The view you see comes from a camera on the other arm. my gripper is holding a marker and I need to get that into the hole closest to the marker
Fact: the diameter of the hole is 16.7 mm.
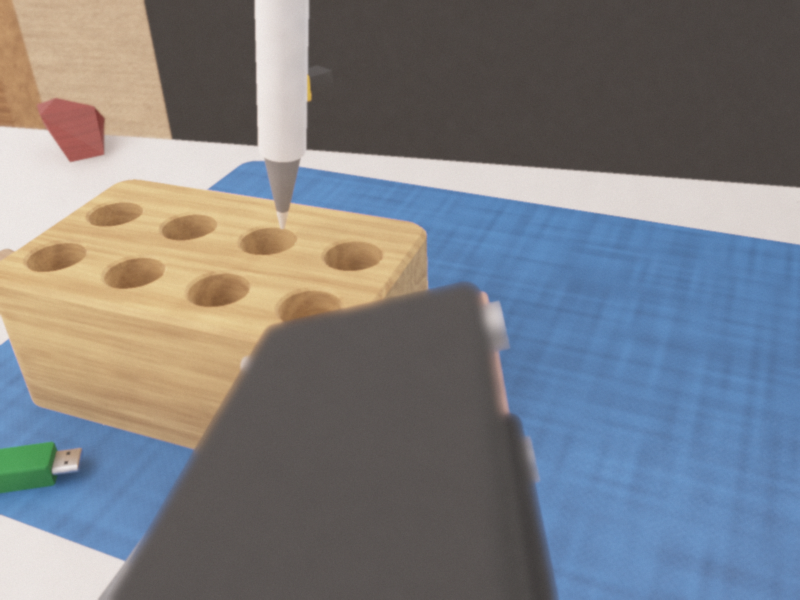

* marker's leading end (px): [282, 227]
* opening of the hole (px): [268, 239]
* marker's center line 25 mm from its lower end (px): [282, 152]
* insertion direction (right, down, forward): [0.04, 0.83, 0.56]
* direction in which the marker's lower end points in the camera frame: [-0.09, 0.76, 0.64]
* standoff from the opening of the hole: 2.7 mm
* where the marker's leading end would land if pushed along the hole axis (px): [283, 235]
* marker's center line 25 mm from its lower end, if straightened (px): [272, 148]
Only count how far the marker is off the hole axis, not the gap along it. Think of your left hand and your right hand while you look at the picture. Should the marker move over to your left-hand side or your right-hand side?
It should move over to the left-hand side.
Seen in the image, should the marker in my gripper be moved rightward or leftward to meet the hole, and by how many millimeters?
Leftward, 4.6 mm
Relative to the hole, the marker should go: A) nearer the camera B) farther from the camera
A
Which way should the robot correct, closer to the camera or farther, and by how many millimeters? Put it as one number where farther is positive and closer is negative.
-1.0 mm
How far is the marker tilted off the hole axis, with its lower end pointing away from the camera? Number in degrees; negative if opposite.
7.2
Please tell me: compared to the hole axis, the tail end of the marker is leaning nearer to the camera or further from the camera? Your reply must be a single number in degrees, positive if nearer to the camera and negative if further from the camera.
7.2
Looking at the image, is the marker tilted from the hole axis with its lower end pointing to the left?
yes
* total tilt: 9.3°
